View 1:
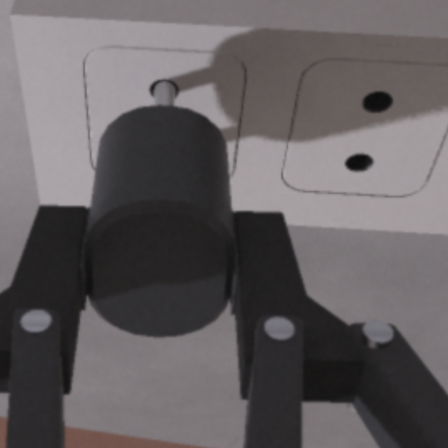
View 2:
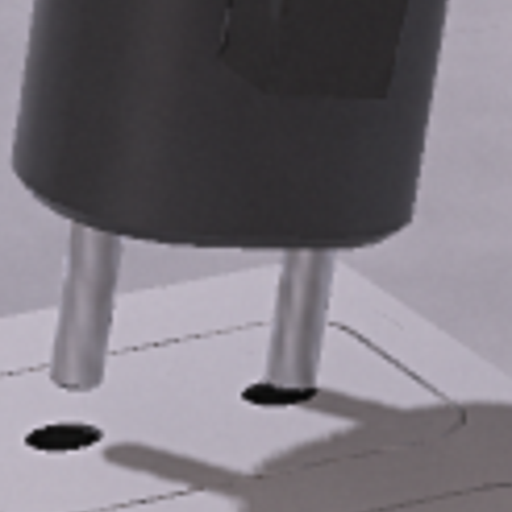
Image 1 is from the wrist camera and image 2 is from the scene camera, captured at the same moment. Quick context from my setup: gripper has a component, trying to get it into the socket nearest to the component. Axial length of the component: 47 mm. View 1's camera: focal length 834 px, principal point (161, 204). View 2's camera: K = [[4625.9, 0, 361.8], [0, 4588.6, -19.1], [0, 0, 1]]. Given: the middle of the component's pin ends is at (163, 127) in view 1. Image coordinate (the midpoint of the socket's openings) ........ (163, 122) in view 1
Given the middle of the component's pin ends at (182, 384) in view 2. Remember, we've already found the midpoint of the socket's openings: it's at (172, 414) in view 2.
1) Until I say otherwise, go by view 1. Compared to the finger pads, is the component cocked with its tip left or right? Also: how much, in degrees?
0°
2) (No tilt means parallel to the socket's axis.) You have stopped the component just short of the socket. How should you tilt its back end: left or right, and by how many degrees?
Left, 2°
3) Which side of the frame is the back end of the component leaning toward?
Right
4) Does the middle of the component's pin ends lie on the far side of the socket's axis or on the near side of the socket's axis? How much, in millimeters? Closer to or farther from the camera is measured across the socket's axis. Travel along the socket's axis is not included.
Near side, 1.0 mm
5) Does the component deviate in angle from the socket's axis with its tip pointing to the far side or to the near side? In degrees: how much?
Far side, 12°
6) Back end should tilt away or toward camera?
away
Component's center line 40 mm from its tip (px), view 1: (159, 252)
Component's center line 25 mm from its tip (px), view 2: (227, 93)
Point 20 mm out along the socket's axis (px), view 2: (156, 183)
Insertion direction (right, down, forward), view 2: [0.05, 0.96, 0.27]
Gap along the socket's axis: 2.5 mm
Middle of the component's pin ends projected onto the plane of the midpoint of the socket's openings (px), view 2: (184, 413)
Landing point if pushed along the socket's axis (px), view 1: (164, 119)
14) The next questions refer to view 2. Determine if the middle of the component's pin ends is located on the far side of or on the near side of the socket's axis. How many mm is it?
Far side, 0.2 mm
